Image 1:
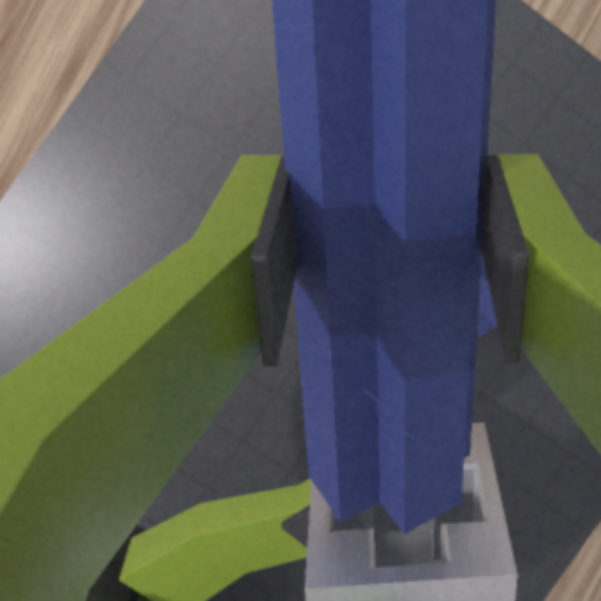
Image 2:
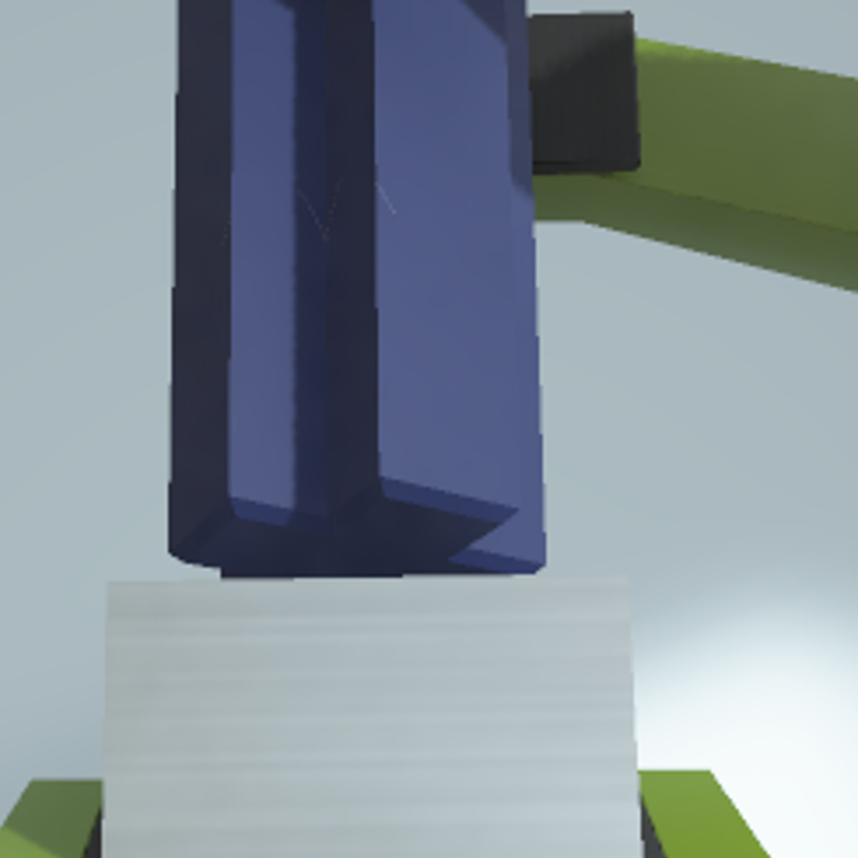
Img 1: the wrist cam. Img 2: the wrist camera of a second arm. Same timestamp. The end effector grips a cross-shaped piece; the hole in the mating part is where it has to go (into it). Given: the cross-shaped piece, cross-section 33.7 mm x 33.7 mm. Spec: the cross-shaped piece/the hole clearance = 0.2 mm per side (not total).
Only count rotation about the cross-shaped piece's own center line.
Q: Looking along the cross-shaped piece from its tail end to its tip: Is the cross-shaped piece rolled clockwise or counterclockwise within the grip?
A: counterclockwise
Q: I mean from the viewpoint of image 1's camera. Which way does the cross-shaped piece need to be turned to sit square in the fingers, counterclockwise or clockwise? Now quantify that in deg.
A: 32 degrees clockwise
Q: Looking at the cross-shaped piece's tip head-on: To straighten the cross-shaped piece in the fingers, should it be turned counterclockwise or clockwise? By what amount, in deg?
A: 32 degrees counterclockwise
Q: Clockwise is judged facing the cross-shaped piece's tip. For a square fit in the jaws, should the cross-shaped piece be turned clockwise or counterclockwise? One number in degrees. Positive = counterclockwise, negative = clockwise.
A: 32
